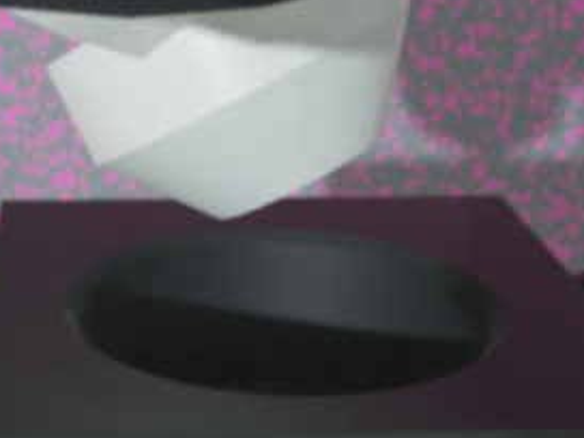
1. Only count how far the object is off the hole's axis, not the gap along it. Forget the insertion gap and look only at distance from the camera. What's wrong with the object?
Too far from the camera.

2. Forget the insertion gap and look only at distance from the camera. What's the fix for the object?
Move it toward the camera.

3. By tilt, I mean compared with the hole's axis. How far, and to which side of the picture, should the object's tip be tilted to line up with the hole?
29° to the left

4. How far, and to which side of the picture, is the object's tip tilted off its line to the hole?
29° to the right

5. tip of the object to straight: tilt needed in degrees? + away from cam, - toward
+9°

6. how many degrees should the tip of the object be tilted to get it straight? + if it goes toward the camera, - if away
-9°

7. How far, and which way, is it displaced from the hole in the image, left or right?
1 mm right

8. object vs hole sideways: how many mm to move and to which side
1 mm, left

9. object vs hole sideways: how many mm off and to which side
1 mm, right
